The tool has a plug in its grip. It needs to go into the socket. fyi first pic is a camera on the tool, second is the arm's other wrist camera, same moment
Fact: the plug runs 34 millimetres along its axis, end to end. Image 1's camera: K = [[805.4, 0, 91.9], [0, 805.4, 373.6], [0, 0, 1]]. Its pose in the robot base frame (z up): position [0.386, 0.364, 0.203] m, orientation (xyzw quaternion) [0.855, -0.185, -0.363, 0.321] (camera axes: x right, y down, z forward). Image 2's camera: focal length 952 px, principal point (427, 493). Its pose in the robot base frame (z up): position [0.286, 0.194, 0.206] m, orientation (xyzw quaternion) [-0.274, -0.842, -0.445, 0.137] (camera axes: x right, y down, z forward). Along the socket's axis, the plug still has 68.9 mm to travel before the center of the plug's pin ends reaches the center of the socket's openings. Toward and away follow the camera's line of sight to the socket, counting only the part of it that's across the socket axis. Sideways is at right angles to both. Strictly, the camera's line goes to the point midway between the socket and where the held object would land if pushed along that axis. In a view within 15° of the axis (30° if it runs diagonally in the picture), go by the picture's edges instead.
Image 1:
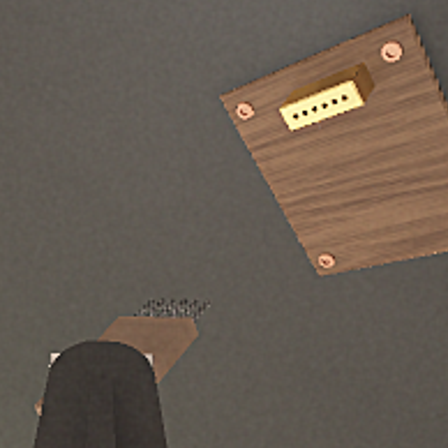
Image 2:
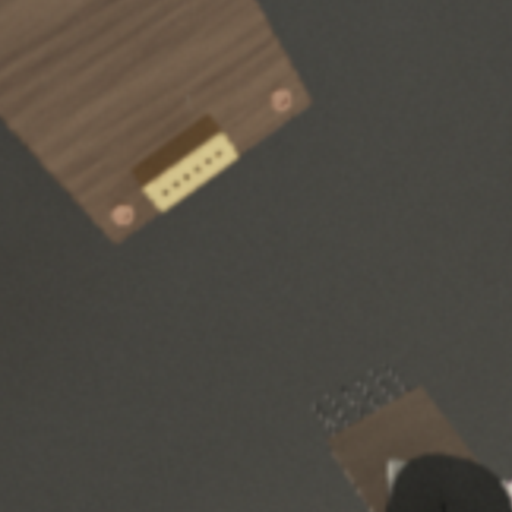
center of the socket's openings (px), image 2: (192, 173)
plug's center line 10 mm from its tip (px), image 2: (382, 428)
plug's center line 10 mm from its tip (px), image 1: (151, 331)
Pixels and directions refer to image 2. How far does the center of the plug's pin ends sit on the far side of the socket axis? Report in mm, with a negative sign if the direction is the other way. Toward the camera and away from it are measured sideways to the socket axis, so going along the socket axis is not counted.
-0.1
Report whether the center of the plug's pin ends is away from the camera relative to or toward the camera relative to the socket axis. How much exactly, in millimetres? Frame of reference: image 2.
0.1 mm toward
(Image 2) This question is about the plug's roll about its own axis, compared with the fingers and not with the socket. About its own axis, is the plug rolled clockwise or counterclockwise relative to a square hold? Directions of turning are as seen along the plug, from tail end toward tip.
counterclockwise
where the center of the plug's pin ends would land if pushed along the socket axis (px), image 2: (199, 168)
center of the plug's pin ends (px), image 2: (351, 384)
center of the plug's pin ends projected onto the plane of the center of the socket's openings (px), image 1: (313, 110)
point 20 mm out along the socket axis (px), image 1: (286, 154)
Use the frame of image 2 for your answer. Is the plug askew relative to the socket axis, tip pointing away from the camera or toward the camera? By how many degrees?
6 degrees toward
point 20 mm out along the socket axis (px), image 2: (229, 226)
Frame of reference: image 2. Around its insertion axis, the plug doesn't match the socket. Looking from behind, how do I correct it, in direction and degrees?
Counter-clockwise by 11°
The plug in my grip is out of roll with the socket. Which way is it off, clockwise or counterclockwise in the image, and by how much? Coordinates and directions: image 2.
Clockwise, by 11°.
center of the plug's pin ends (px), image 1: (179, 300)
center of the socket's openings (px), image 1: (319, 107)
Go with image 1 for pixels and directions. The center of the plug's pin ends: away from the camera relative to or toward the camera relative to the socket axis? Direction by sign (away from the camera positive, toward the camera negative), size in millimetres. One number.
1.5
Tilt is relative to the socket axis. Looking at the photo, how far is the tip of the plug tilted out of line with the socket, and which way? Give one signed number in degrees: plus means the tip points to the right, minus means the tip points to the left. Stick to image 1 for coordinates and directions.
5°
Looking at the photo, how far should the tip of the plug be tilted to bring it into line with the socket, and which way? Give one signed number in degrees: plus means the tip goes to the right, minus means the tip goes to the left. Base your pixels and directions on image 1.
-5°
